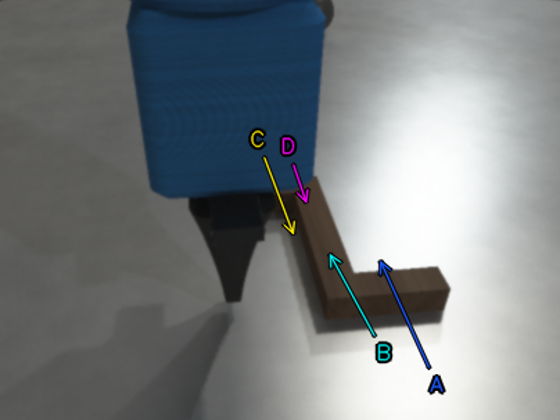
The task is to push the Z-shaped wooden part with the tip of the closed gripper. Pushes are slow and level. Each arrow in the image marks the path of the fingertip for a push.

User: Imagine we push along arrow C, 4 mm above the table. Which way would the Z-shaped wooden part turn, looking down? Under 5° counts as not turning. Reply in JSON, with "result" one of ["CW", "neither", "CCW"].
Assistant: {"result": "CCW"}
